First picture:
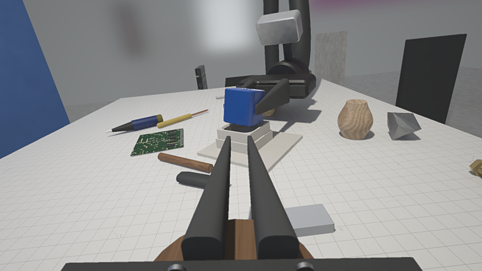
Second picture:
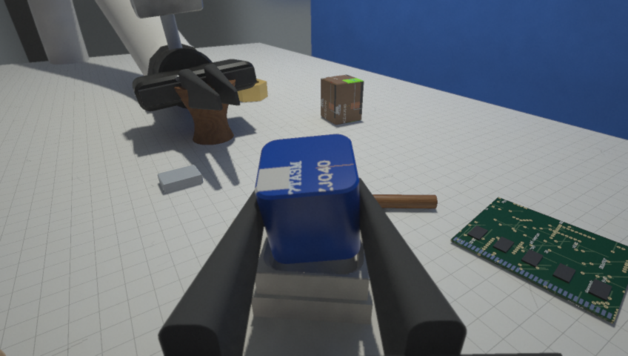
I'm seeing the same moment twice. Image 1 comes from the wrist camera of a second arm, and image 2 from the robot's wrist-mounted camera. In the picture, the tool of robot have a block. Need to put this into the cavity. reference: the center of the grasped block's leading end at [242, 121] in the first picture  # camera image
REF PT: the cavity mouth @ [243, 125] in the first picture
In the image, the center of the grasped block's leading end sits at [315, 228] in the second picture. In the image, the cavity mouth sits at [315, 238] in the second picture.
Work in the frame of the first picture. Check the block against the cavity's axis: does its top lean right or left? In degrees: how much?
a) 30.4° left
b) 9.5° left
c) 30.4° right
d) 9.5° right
d

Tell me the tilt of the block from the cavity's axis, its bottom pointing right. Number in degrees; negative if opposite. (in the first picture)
-9.5

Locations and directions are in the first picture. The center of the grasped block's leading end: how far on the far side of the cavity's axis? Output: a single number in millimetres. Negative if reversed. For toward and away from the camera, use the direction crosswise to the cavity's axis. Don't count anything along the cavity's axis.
-1.0

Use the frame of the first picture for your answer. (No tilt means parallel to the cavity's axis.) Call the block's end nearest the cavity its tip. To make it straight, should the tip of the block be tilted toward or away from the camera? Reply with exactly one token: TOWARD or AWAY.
AWAY

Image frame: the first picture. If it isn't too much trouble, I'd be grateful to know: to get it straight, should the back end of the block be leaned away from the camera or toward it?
Toward

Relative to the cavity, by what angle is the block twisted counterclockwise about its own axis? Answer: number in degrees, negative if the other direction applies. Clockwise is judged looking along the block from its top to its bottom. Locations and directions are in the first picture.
5.8
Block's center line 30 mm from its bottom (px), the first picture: [244, 95]
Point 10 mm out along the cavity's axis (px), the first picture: [242, 116]
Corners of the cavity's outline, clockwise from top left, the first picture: [220, 128], [239, 118], [265, 121], [248, 132]
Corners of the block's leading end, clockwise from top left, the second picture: [279, 205], [350, 198], [359, 257], [274, 264]
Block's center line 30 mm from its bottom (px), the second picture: [308, 176]
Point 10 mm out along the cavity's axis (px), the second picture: [315, 219]
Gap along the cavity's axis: 4.3 mm
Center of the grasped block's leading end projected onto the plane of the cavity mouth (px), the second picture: [315, 236]
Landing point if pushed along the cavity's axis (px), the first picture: [243, 125]

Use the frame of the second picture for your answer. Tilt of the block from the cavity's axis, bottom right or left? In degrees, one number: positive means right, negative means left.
5.1

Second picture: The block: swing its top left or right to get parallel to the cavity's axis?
Right
